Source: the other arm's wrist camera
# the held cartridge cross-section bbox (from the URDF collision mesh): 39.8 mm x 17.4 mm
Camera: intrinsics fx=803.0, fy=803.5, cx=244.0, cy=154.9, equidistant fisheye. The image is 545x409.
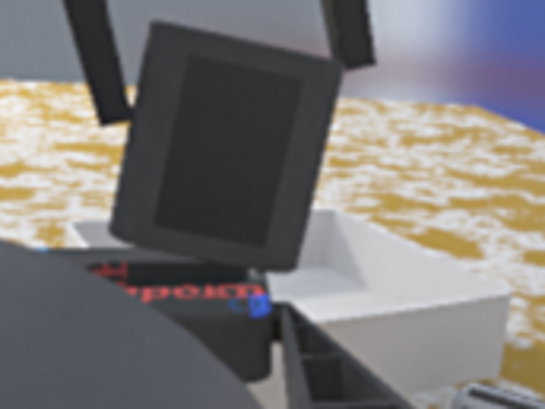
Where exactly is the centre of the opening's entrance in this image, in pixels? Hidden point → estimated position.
(162, 274)
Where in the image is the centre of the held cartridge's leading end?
(202, 249)
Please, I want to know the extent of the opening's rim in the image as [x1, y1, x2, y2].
[75, 261, 250, 287]
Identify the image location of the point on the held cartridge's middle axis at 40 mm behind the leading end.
(244, 58)
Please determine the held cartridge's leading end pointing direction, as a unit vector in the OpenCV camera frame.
[-0.22, 0.97, 0.14]
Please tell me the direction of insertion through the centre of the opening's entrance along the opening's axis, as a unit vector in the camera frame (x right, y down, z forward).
[0.00, 0.98, 0.18]
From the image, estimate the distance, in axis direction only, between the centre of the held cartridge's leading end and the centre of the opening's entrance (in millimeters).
12.3 mm
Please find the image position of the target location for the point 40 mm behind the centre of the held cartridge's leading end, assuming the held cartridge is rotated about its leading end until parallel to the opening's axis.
(199, 54)
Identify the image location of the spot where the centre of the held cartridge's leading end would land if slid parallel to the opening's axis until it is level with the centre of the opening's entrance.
(203, 305)
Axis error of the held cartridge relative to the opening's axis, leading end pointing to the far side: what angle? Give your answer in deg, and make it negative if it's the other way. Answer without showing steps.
-1.2
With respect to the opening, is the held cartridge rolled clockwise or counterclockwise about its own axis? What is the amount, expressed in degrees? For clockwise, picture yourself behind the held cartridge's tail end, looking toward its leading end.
Counterclockwise, 2.2°
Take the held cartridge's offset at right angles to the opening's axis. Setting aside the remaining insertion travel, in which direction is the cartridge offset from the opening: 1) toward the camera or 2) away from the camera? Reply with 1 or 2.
1
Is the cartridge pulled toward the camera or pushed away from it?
pulled
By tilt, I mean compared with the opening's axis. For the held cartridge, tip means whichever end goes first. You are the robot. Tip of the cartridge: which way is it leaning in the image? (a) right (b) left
b
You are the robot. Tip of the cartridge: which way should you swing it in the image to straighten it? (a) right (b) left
a
